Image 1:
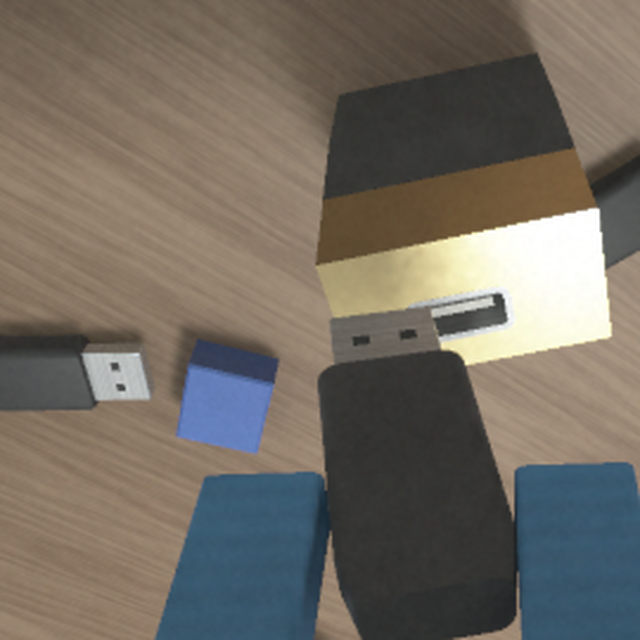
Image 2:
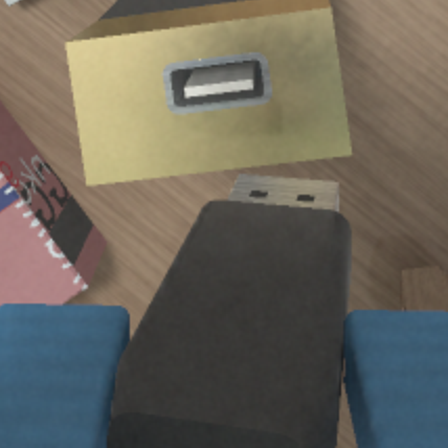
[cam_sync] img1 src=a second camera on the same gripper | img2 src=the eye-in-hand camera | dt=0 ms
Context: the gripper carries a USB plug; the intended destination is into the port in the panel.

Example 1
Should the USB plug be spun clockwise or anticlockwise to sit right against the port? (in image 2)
anticlockwise
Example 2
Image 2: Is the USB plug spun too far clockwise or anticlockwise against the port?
clockwise
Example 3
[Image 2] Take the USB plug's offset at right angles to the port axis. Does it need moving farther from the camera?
No.
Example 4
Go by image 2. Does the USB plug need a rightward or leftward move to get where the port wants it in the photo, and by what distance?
Leftward, 11 mm
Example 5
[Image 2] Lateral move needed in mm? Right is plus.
-11 mm
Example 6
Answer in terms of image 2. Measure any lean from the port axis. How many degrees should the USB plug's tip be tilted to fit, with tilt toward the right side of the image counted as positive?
-6°
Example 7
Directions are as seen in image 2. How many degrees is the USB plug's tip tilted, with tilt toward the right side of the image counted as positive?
6°
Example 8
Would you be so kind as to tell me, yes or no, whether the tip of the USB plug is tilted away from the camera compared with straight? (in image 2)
No
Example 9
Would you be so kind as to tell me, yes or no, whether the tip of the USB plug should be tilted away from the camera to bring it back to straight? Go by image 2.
Yes
